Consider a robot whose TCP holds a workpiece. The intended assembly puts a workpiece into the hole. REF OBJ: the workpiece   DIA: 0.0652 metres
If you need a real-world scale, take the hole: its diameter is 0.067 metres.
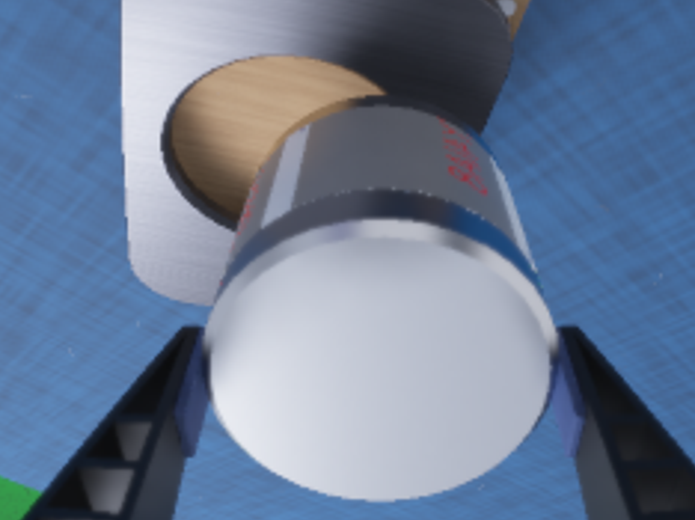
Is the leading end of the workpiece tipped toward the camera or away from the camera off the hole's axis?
Away
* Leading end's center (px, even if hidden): (380, 216)
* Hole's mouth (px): (289, 161)
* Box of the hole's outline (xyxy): [168, 61, 413, 241]
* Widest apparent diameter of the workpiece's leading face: 242 px
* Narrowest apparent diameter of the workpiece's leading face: 214 px
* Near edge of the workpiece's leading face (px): (396, 101)
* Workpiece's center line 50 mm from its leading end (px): (380, 334)
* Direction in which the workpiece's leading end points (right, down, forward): [0.00, -0.57, 0.82]
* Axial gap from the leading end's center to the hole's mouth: 18.8 mm
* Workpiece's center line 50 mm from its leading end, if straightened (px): (371, 391)
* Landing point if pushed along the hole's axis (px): (382, 164)
